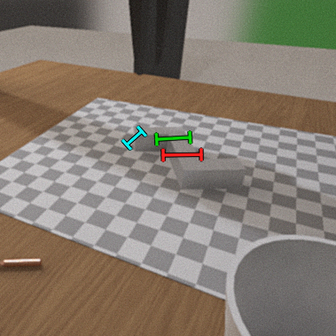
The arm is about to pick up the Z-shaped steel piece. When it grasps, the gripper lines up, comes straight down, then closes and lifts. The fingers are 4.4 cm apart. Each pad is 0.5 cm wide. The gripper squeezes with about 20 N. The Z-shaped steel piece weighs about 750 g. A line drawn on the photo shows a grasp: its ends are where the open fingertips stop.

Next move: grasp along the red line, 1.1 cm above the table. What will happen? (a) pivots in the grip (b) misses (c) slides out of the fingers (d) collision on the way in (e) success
e
